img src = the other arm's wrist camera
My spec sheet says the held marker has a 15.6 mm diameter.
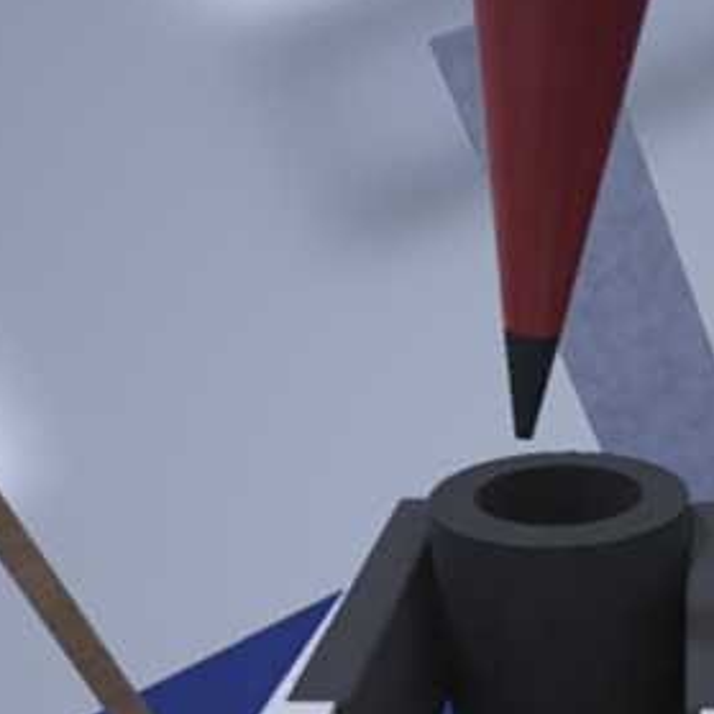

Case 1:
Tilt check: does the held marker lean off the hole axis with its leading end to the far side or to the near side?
far side
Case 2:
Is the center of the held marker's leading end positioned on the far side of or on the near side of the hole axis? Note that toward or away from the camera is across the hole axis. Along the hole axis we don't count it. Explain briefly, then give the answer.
Leading end at (523, 437), hole at (559, 493)
Gap along the axis ≈ 9.1 mm
Pushed straight in, it lands at (530, 537)
Its miss has a component of 42.8 px to the near side
Scale that way ≈ 4.13 px/mm
Offset = 42.8 / 4.13 = 10.4 mm
Answer: near side
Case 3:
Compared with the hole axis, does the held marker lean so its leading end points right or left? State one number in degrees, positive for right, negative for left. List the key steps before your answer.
Leading end at (523, 437)
20 mm back along its center line: (544, 179)
If it were straight, that would be at (506, 175)
The difference has a component of 37.7 px right
At about 13.76 px/mm, that's 37.7 / 13.76 = 2.7 mm
Its rear end leans asin(2.7 / 20) = 8° that way, so its leading end points left
Answer: -8
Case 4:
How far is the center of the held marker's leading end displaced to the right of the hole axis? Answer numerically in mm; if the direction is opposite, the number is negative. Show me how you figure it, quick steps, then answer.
Leading end at (523, 437), hole at (559, 493)
Gap along the axis ≈ 9.1 mm
Pushed straight in, it lands at (530, 537)
Its miss has a component of 31.6 px left
Scale that way ≈ 10.88 px/mm
Offset = 31.6 / 10.88 = 2.9 mm
Answer: -2.9
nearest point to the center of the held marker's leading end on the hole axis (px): (555, 401)
